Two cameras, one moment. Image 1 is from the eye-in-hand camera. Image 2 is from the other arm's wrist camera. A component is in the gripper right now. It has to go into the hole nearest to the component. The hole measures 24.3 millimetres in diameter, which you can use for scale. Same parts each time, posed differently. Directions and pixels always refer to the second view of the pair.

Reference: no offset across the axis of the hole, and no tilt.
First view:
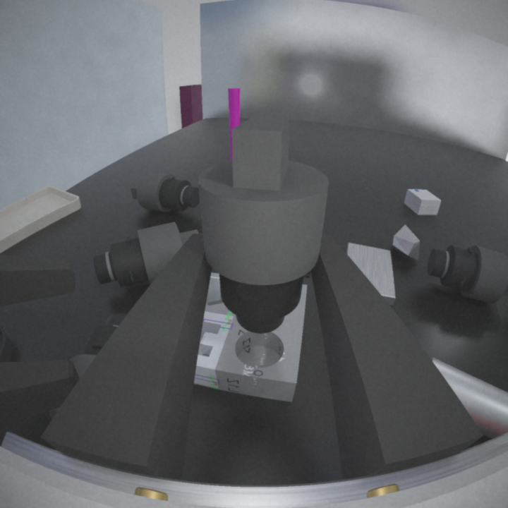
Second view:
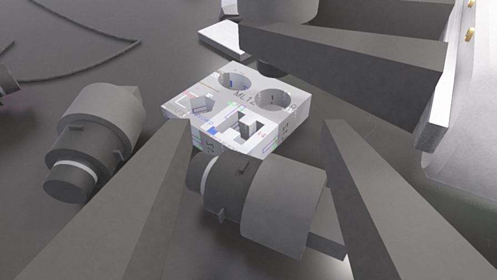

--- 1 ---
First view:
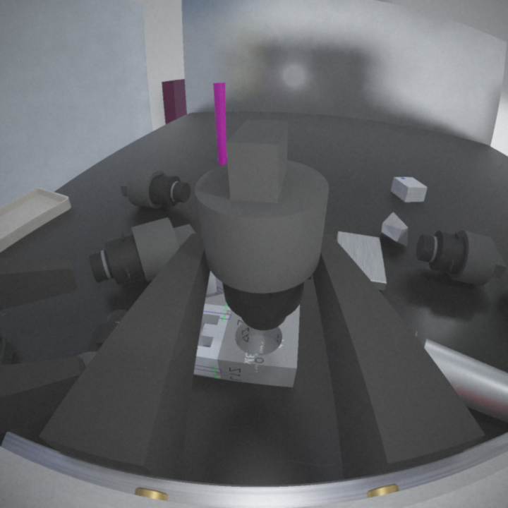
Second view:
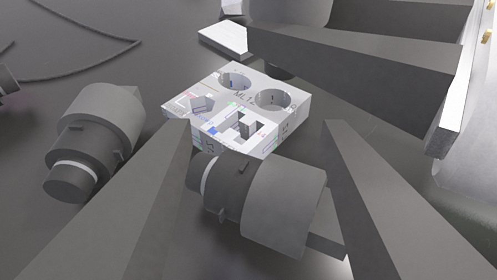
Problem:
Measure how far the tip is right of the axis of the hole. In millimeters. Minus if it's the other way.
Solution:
+4.1
